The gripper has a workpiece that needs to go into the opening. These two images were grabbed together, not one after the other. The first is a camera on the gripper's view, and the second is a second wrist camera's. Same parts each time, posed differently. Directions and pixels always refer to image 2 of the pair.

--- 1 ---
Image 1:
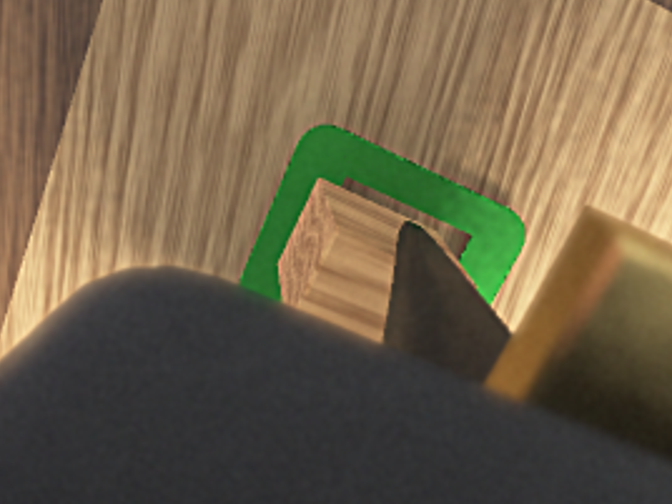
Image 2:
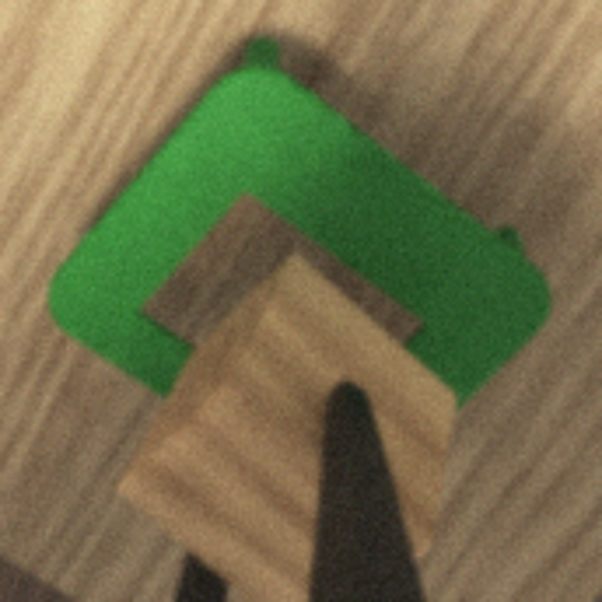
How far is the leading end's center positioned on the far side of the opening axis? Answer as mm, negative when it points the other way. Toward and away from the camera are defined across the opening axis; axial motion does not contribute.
+4.7
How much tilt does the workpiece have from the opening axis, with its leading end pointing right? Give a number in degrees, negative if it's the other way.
+9.1
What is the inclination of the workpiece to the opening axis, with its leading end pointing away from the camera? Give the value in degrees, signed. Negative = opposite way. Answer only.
+4.2
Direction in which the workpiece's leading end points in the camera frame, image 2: [0.14, -0.34, 0.93]

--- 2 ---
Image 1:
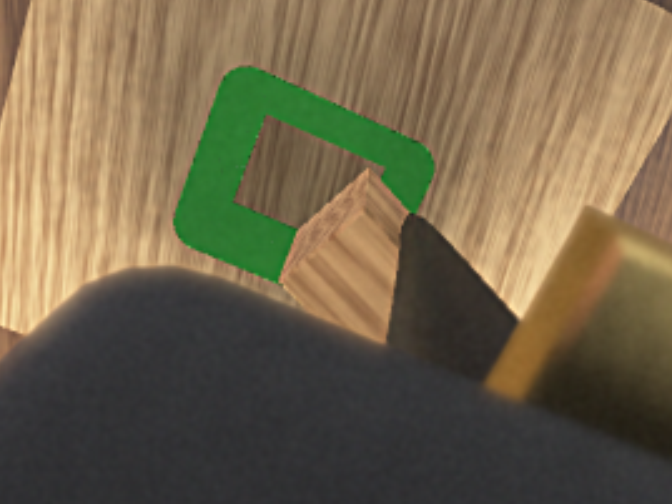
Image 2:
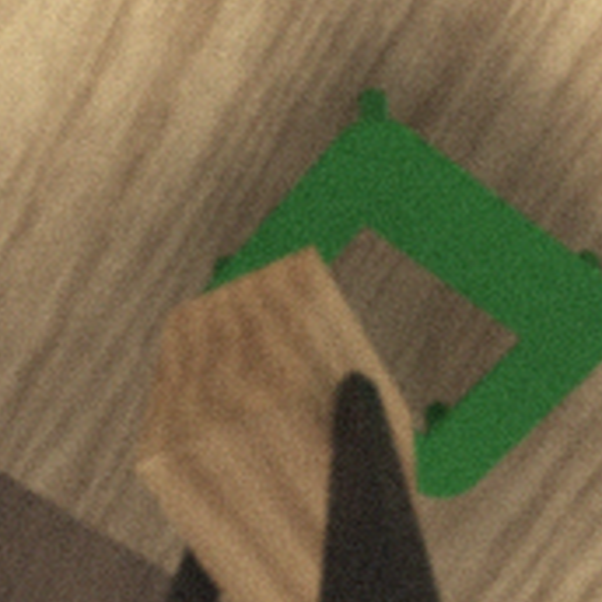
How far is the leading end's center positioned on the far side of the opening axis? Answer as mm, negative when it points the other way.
-12.8
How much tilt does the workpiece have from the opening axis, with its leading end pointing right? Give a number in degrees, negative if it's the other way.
0.0
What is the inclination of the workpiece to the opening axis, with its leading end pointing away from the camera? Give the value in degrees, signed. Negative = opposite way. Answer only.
0.0
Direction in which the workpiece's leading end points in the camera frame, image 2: [-0.01, -0.42, 0.91]

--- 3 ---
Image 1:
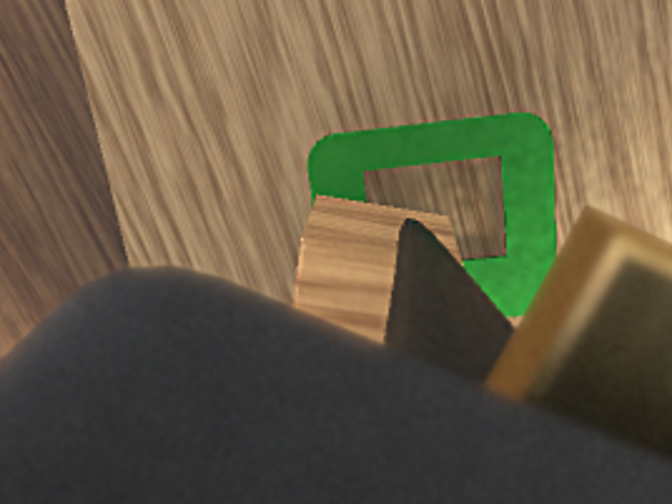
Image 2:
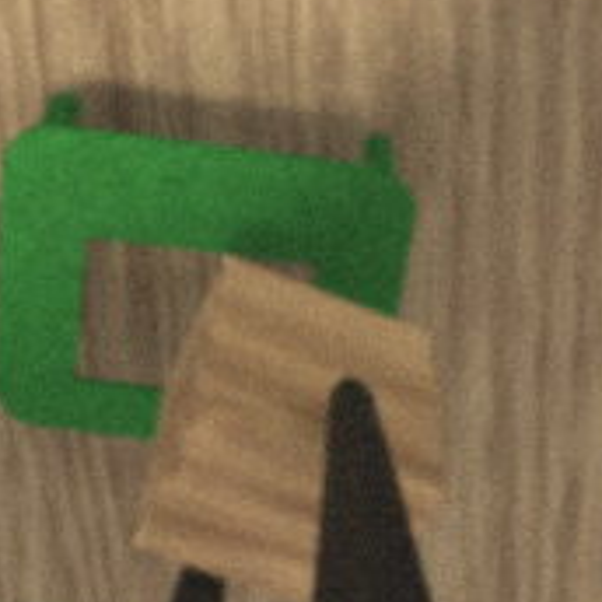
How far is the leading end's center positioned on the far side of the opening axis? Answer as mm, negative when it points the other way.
-4.2
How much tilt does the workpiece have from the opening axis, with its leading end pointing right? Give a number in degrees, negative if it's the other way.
0.0
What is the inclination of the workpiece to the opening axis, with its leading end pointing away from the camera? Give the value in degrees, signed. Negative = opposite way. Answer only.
+1.1
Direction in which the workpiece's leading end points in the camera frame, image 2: [-0.01, -0.42, 0.91]
